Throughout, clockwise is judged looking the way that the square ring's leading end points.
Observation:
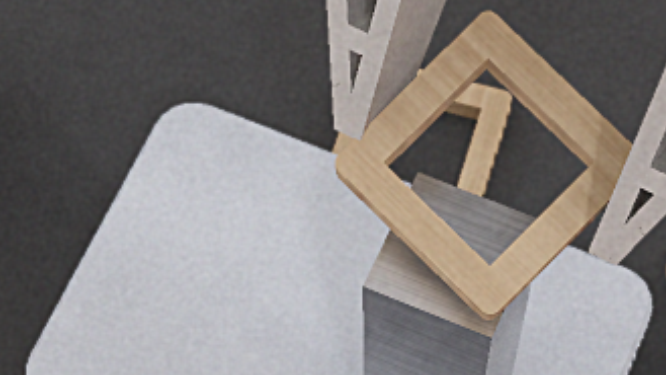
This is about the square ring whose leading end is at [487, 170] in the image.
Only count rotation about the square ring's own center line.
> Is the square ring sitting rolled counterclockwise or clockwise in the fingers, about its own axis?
clockwise
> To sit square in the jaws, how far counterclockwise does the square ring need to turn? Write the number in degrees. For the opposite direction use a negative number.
16.8
